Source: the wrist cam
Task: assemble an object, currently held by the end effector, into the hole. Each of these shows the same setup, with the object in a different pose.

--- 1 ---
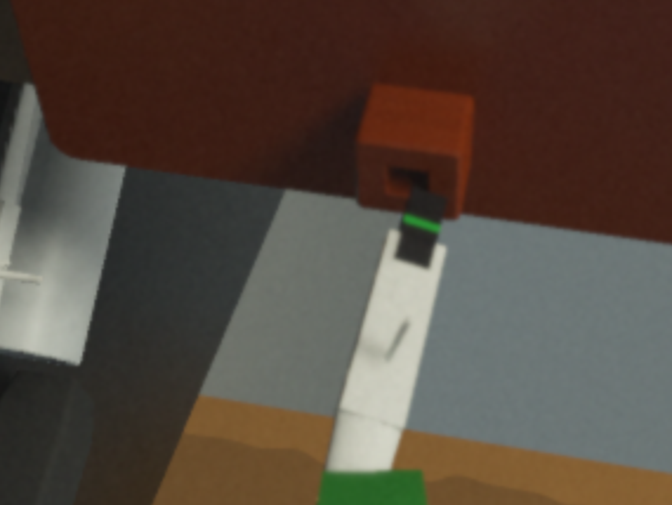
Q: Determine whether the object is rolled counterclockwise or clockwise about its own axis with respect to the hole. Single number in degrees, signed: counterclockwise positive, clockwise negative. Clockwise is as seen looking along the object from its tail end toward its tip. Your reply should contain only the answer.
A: -14
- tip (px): [426, 201]
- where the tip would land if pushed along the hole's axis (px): [428, 190]
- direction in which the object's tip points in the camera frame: [0.23, -0.77, 0.60]

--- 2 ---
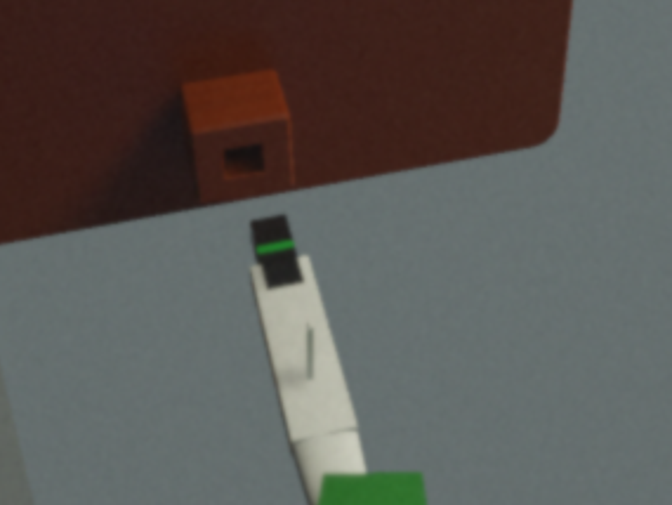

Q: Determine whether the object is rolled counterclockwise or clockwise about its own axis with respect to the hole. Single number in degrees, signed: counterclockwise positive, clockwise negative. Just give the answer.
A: 0
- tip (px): [268, 227]
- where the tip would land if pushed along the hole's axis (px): [248, 154]
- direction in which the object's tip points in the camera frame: [-0.26, -0.72, 0.64]
